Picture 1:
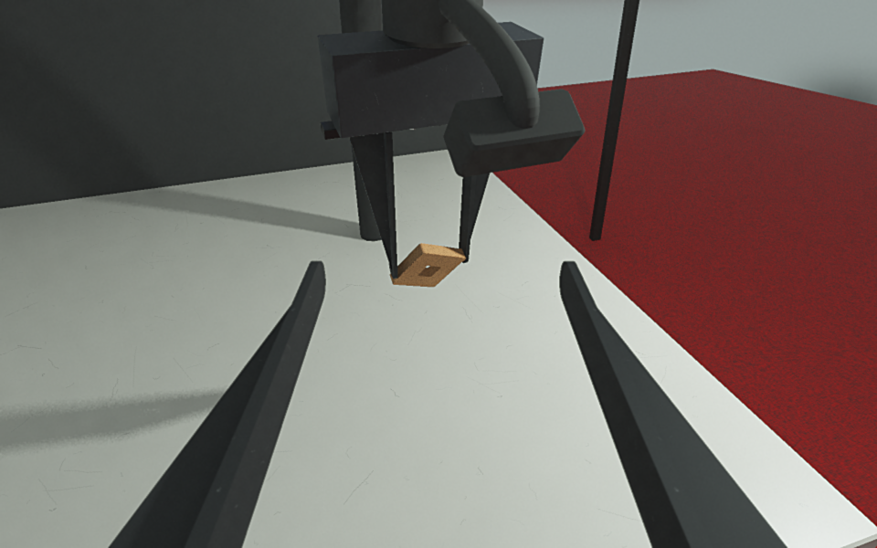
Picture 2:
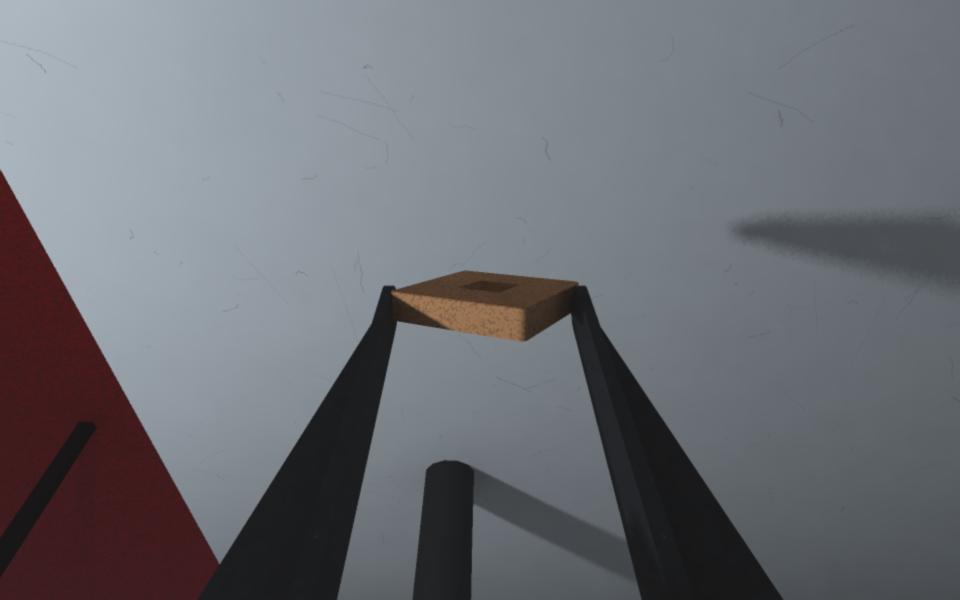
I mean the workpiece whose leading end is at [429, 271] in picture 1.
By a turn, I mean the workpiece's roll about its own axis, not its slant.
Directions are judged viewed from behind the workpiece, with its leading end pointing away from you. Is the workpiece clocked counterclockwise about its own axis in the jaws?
yes
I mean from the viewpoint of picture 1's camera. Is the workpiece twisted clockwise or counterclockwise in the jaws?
clockwise
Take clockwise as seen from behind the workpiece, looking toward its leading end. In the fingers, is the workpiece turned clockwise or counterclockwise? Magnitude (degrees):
counterclockwise, 29.0°
